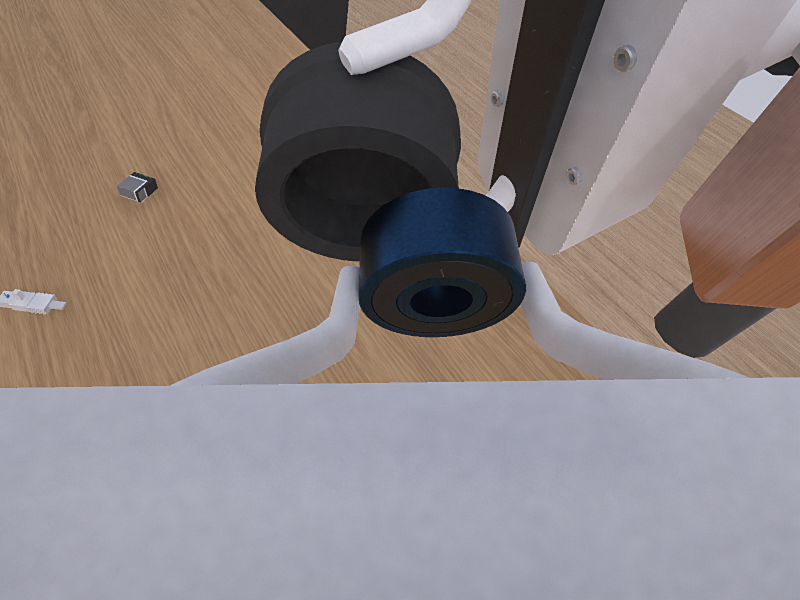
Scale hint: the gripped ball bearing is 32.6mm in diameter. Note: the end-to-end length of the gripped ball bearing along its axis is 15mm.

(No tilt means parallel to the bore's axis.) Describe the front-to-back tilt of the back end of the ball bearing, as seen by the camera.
Leaning toward the camera

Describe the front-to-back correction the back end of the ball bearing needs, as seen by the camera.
Leaning away from the camera

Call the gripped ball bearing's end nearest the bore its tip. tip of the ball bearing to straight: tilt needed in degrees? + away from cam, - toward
-3.5°

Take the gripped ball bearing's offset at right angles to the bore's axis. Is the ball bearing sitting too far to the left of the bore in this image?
No
